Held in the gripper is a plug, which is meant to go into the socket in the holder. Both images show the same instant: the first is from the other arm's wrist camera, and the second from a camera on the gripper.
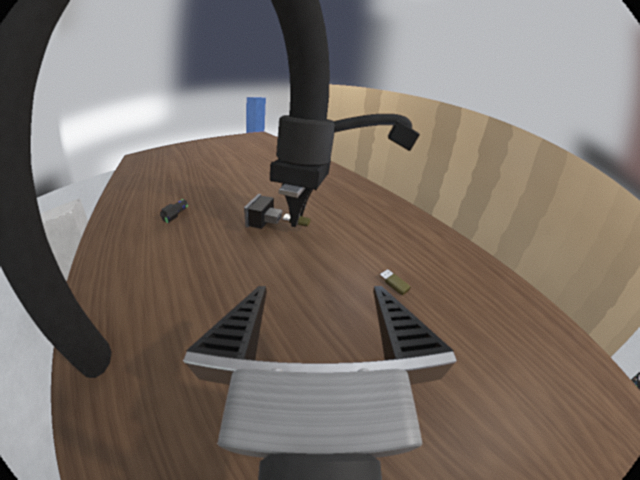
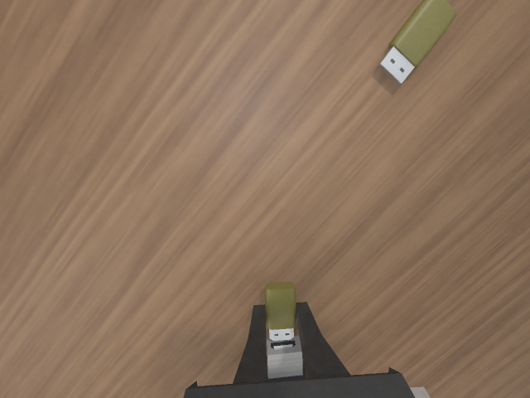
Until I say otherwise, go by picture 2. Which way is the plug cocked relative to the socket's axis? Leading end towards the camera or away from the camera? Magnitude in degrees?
Towards, 1 degree
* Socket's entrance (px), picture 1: [279, 216]
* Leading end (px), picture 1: [284, 217]
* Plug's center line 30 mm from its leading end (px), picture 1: [305, 221]
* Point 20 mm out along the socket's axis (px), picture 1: [293, 219]
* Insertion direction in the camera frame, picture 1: [-0.97, -0.20, 0.12]
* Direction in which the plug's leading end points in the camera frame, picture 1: [-0.96, -0.23, 0.12]
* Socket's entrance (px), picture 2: [283, 345]
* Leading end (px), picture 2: [281, 337]
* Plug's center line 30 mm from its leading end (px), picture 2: [280, 293]
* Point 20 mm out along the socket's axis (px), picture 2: [281, 317]
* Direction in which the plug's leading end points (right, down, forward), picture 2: [0.04, 0.96, 0.29]
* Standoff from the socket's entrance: 0.0069 m
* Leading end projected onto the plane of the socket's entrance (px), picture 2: [282, 346]
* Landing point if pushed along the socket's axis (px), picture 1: [279, 216]
